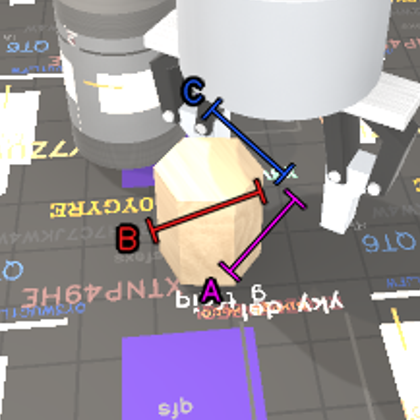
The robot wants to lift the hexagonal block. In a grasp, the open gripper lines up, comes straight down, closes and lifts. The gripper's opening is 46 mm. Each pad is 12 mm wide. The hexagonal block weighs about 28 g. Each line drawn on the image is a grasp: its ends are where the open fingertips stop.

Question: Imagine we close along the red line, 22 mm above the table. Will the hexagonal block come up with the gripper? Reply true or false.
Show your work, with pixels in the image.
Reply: Open fingertips: (152, 230) and (260, 191)
Way in: clear.
The fingers overlap it by 23 mm from their tips.
Width at the pads: 34 mm
Once gripped, the pads press on it head-on.
Weight: about 28 g
Center of mass: (209, 211), 1 mm horizontally from the middle of where it's gripped
The pads can hold that.
Answer: true
